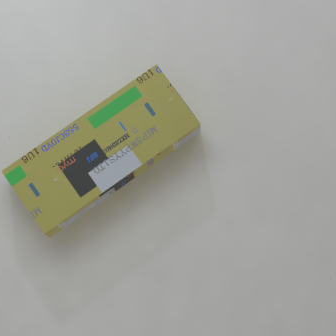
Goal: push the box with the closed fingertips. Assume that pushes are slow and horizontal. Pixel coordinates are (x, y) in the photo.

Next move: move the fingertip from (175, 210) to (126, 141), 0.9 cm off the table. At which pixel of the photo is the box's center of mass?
(103, 150)

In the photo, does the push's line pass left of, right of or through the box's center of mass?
Right of it

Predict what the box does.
It slides, and turns counterclockwise by about 20° (seen from above).
